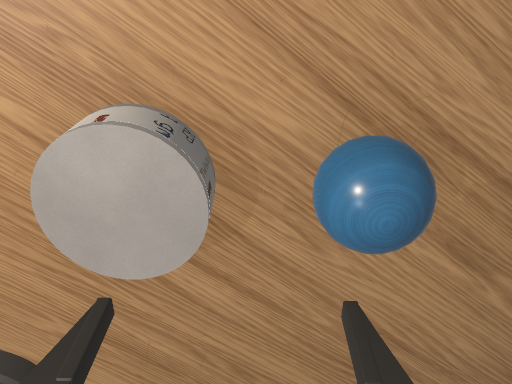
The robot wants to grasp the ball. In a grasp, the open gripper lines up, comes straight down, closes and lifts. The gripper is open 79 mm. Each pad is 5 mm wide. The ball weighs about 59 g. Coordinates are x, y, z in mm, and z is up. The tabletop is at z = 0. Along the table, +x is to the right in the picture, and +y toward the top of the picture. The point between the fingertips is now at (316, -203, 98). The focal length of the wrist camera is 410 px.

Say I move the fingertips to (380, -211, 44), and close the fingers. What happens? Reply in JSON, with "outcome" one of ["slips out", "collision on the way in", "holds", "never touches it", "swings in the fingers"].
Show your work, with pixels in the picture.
Open fingertips: (288, 238) and (456, 240)
Their height above the table: 44 mm
Way in: clear.
The fingers overlap it by 9 mm from their tips.
They meet a corner or a slope.
That's too steep for friction to hold.
Answer: {"outcome": "slips out"}

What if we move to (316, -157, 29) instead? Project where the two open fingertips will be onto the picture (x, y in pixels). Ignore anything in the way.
(147, 117) and (324, 119)

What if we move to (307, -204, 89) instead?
(99, 290) and (314, 292)
